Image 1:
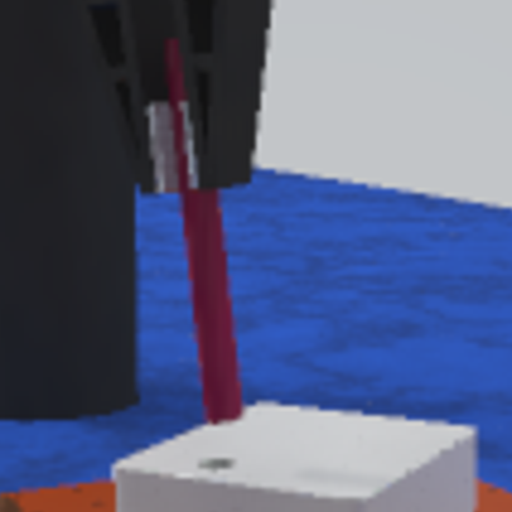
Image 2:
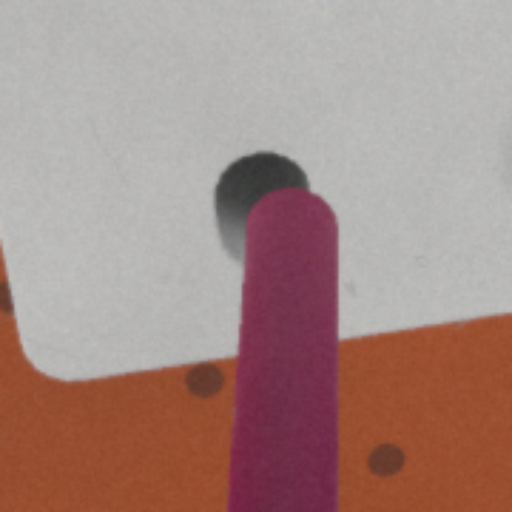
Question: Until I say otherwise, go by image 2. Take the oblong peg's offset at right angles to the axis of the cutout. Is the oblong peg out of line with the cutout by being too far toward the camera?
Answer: Yes

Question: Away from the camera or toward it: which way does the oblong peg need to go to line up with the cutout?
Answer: away

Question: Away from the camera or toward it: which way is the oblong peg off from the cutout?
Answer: toward

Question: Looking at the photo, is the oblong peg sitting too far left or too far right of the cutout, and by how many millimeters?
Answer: Too far right, 1.3 mm

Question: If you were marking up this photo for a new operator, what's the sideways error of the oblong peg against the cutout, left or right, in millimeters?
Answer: Right, 1.3 mm

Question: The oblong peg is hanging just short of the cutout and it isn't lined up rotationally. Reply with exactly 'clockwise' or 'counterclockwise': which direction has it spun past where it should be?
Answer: clockwise

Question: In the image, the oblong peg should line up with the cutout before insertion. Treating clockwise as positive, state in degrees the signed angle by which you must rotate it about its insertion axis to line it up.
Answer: -6.6°

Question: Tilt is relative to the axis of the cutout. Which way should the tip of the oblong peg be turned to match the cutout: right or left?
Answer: Left
